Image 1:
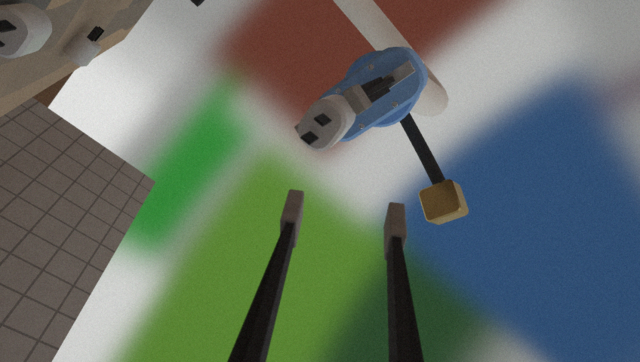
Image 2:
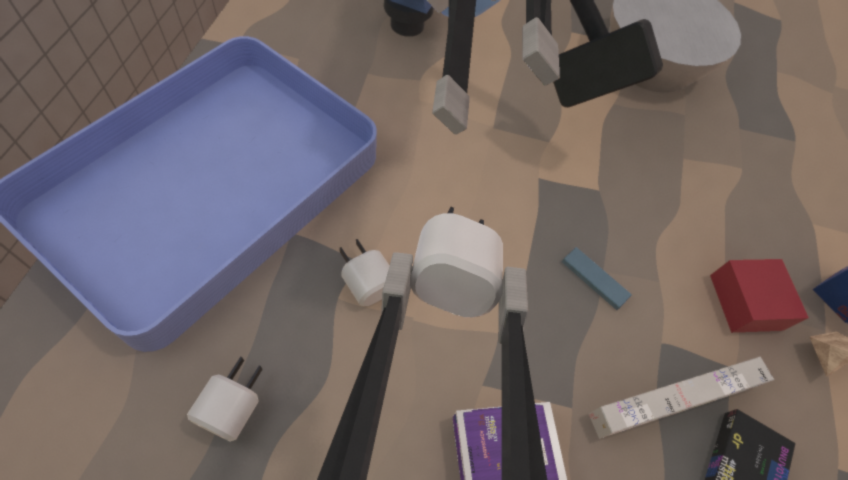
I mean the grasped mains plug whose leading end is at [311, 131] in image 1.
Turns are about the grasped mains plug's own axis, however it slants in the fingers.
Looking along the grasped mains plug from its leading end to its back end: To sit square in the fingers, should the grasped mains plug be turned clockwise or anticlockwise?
Clockwise
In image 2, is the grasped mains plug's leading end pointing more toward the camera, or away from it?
Away
